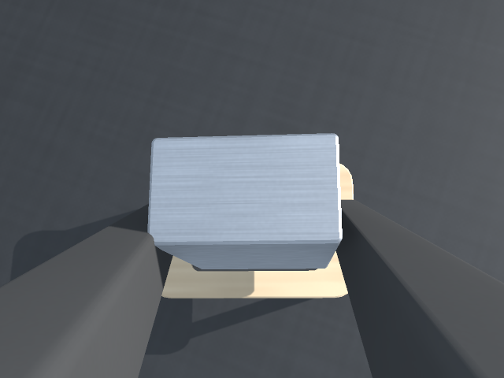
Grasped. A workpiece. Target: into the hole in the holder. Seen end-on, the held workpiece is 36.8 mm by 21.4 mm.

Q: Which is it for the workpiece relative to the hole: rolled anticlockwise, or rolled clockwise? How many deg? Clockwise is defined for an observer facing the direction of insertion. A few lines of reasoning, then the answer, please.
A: Across its tip, its midline runs from (202, 232) to (324, 231)
Matched to the hole, that would run from (202, 232) to (324, 231)
So it's rolled about 0°
Answer: 0°
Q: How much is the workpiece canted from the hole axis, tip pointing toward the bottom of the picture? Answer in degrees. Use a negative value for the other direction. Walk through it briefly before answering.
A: Tip at (262, 231)
50 mm back along its center line: (246, 194)
If it were straight, that would be at (246, 194)
The difference has a component of 0.0 px toward the bottom of the picture
At about 4.87 px/mm, that's 0.0 / 4.87 = 0.0 mm
Its tail end leans asin(0.0 / 50) = 0° that way
Answer: 0
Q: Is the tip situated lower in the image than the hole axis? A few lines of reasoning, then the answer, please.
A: Tip at (262, 231), hole at (255, 230)
Gap along the axis ≈ 10.8 mm
Pushed straight in, it lands at (265, 237)
Its miss has a component of 6.4 px toward the bottom of the picture
Scale that way ≈ 3.21 px/mm
Offset = 6.4 / 3.21 = 2.0 mm
Answer: Yes
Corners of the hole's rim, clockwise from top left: (192, 193), (319, 191), (321, 270), (190, 271)
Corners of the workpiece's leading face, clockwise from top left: (202, 198), (323, 196), (325, 266), (201, 267)
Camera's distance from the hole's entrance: 16.9 cm
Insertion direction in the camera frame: [0.08, 0.23, 0.97]
